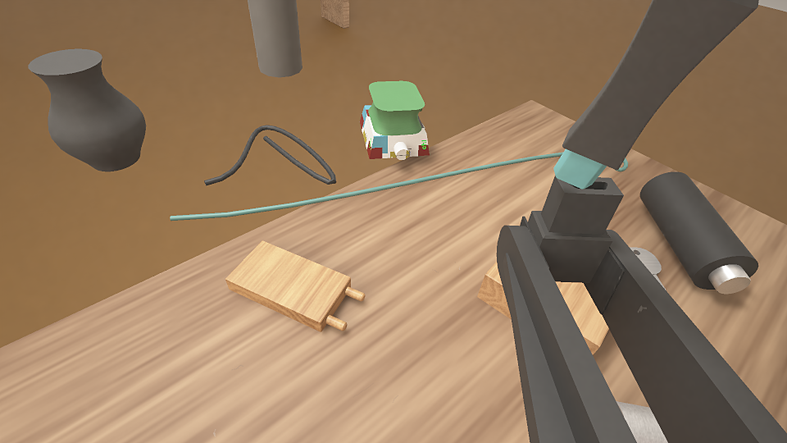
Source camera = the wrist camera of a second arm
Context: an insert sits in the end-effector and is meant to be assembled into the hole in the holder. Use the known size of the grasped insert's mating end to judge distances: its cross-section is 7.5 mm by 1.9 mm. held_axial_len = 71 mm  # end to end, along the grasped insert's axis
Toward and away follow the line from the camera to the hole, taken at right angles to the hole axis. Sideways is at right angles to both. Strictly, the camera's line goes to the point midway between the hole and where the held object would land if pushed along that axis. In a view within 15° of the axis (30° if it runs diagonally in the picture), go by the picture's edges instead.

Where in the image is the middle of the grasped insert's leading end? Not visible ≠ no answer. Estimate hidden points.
(570, 180)
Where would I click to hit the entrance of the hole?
(588, 185)
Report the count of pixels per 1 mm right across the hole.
5.5
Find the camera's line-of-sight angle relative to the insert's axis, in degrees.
43°
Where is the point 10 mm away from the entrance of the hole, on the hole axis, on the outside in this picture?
(608, 139)
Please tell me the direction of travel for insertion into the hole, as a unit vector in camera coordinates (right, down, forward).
[-0.05, 0.76, 0.64]
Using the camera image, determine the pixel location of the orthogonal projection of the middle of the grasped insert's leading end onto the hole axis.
(593, 174)
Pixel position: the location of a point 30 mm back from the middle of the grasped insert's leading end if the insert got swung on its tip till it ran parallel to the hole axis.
(642, 2)
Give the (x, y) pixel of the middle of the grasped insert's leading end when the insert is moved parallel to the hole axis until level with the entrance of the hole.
(566, 191)
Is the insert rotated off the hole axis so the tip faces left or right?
left
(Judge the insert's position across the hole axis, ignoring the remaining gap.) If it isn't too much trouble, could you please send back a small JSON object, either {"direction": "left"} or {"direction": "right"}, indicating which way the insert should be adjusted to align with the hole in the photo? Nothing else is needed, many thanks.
{"direction": "right"}
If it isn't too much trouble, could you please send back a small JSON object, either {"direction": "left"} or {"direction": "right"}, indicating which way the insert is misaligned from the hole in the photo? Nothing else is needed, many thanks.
{"direction": "left"}
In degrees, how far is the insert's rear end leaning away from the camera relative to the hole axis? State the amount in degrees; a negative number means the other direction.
-17
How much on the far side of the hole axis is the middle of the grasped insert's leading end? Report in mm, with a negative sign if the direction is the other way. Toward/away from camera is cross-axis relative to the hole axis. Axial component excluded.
-5
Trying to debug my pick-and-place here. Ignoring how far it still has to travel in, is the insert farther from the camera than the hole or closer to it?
Closer
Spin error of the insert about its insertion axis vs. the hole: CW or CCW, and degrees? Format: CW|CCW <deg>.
CW 28
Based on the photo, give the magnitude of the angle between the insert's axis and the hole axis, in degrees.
20°
